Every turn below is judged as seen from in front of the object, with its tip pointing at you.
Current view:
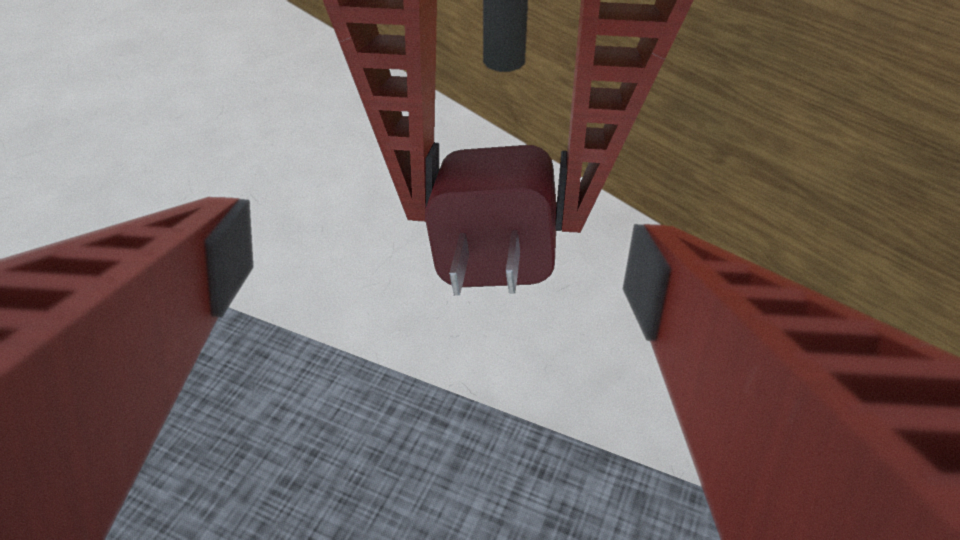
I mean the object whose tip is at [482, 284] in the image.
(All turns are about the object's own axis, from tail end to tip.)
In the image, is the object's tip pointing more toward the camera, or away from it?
Toward
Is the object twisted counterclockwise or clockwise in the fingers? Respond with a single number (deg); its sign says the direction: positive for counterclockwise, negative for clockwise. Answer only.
+8
